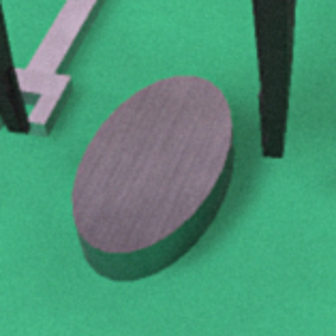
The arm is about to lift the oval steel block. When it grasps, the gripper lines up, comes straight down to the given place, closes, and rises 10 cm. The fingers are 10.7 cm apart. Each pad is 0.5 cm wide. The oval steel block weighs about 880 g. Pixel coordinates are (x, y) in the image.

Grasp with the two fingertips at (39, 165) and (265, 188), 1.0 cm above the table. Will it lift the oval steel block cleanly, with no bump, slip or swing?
Yes.
